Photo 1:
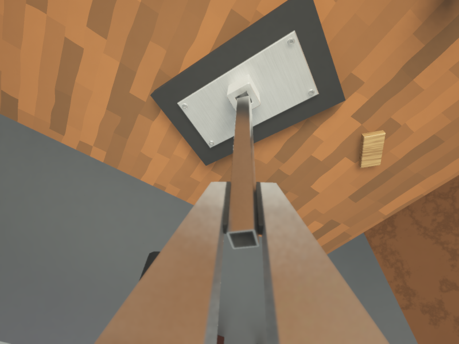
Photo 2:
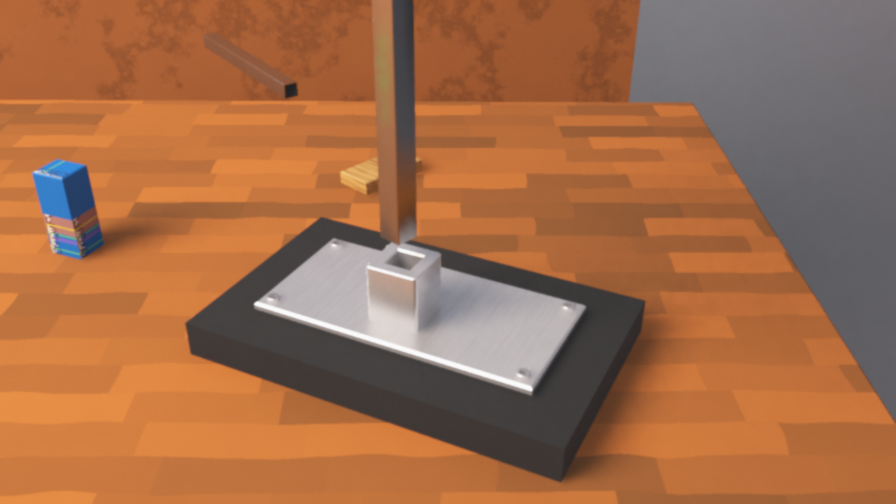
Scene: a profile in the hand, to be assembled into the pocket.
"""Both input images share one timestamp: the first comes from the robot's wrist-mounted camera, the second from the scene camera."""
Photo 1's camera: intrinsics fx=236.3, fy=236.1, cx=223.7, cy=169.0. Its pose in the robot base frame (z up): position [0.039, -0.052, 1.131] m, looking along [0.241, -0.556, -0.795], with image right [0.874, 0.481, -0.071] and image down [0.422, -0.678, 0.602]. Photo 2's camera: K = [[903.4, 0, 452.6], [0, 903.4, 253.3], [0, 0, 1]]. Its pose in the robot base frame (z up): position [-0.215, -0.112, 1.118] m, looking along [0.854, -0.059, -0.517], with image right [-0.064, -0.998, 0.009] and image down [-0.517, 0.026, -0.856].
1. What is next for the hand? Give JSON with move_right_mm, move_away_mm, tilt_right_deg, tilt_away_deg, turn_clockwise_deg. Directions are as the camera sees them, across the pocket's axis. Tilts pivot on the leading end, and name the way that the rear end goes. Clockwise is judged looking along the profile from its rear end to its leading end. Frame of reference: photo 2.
{"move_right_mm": 1.7, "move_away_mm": 0.5, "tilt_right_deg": 0, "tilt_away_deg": 0, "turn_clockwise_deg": -17}
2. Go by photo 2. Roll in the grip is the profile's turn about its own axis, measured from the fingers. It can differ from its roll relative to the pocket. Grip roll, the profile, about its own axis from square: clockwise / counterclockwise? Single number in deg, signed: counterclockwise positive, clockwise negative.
+12
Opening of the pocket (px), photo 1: (243, 100)
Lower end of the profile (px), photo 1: (244, 103)
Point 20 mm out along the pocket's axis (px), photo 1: (243, 109)
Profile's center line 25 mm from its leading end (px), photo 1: (244, 116)
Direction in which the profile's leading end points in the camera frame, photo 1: [0.07, -0.60, 0.80]
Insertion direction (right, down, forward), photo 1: [0.07, -0.60, 0.80]
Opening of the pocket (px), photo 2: (403, 259)
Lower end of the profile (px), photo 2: (398, 236)
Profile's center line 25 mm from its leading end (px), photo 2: (397, 175)
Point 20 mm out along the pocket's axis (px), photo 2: (402, 212)
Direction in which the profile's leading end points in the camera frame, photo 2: [-0.01, 0.86, 0.52]
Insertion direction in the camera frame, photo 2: [-0.01, 0.86, 0.52]
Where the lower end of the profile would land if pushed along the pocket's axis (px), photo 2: (399, 260)
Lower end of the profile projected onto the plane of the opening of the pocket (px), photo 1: (244, 98)
